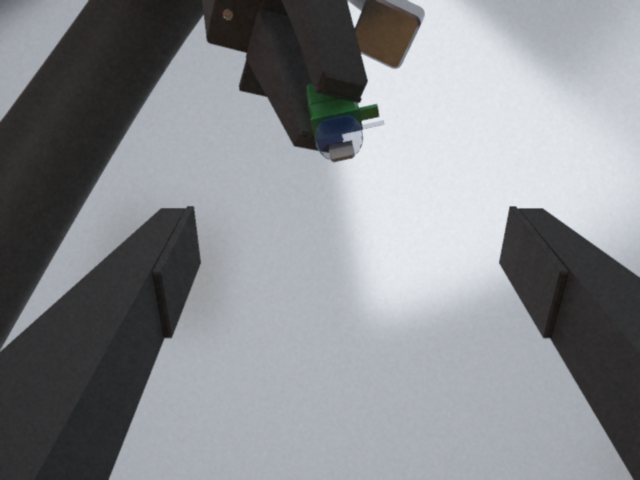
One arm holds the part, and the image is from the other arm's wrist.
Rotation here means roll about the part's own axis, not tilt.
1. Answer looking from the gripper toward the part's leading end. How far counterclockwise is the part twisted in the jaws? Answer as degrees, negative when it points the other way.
-31.7
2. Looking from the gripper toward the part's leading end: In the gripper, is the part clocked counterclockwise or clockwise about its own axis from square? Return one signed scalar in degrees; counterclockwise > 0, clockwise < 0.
-31.7
